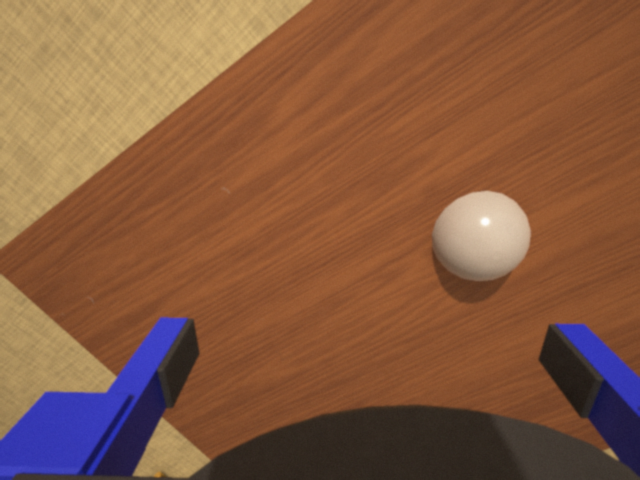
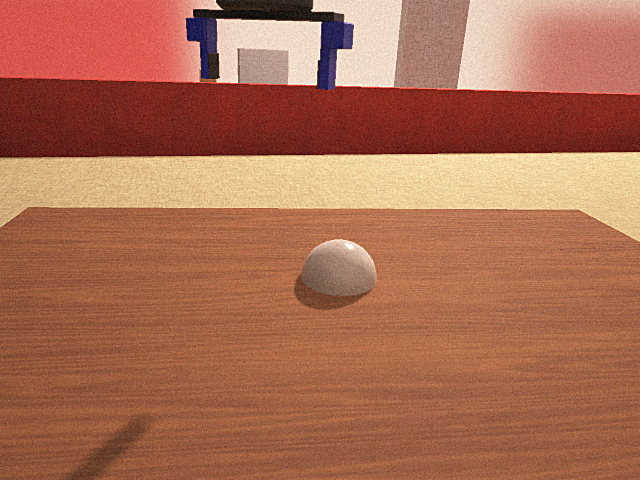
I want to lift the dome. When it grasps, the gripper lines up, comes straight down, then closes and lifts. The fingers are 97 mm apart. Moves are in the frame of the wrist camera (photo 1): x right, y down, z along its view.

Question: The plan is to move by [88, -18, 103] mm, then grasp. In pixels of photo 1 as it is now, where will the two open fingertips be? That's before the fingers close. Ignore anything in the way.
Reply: [412, 255] and [587, 257]

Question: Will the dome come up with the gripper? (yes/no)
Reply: no

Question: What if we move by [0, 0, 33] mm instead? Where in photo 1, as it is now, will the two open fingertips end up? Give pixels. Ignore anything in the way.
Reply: [227, 312] and [487, 316]

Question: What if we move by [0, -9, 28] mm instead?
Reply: [224, 291] and [494, 295]

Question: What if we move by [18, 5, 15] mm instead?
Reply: [268, 337] and [569, 343]

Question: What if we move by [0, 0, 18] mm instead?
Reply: [214, 321] and [508, 326]
